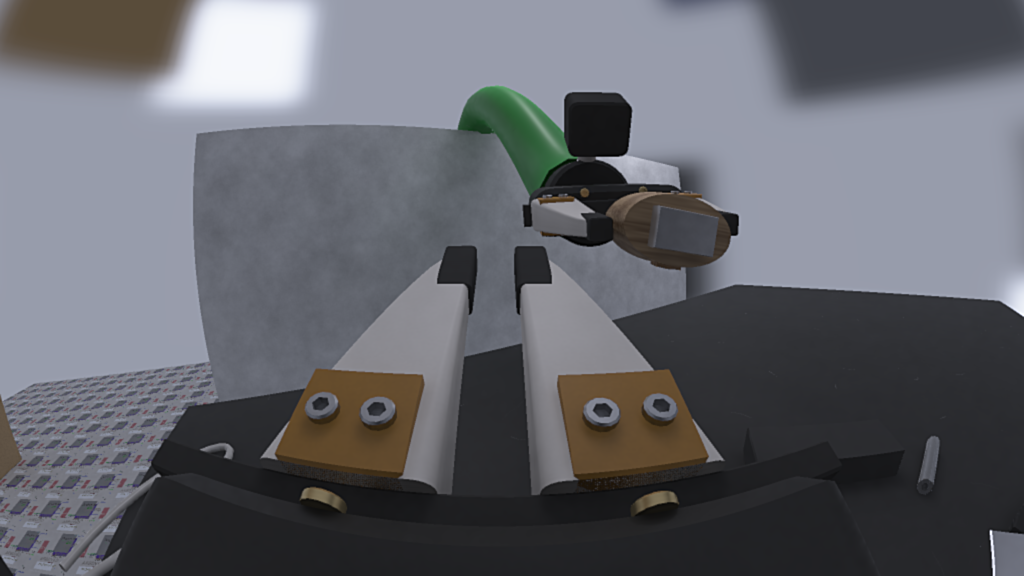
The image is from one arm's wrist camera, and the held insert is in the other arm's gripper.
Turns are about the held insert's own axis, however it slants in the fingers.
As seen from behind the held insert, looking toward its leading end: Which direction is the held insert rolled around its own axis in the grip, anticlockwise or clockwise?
anticlockwise

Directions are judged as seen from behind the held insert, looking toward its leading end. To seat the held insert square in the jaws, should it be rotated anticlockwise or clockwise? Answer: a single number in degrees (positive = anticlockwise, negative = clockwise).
-11
